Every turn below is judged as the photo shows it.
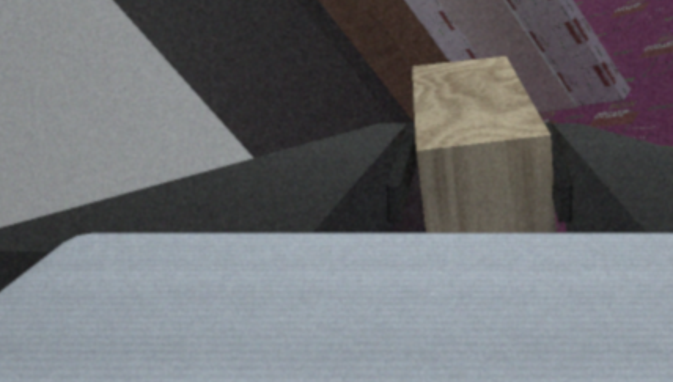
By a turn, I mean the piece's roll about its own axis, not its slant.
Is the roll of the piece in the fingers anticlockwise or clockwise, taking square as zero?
anticlockwise
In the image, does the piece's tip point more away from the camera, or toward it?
away
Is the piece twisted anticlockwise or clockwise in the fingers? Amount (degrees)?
anticlockwise, 5°
